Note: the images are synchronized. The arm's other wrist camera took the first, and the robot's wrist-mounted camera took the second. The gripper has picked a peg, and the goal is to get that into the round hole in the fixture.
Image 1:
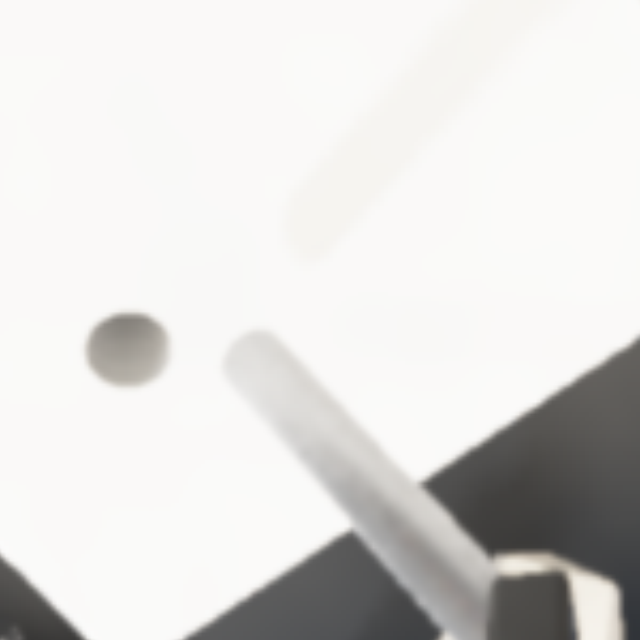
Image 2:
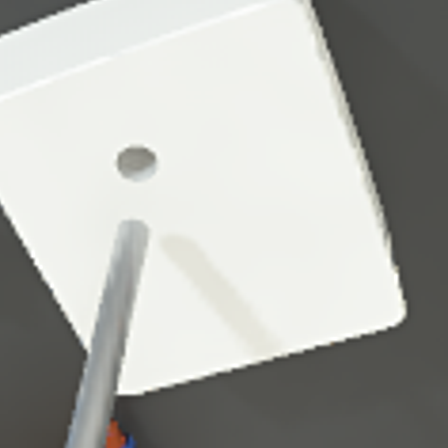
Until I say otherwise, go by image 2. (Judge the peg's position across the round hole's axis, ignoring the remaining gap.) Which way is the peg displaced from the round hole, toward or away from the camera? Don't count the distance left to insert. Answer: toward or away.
away

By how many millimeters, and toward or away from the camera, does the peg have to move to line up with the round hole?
10.2 mm toward the camera.

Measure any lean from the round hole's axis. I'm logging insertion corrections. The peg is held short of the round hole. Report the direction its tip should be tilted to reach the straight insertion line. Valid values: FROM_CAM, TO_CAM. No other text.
FROM_CAM

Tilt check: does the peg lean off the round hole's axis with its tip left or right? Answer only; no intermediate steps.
right
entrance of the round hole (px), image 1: [128, 350]
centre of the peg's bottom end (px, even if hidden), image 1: [251, 357]
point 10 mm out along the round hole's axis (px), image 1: [136, 408]
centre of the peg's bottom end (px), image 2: [134, 227]
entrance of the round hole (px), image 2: [137, 163]
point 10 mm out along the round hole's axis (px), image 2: [134, 192]
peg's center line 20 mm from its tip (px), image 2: [114, 318]
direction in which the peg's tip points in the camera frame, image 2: [0.20, -0.88, 0.43]
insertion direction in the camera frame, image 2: [0.08, -0.70, 0.71]
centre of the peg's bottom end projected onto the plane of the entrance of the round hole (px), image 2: [136, 210]
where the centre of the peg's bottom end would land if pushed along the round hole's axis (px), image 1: [243, 324]
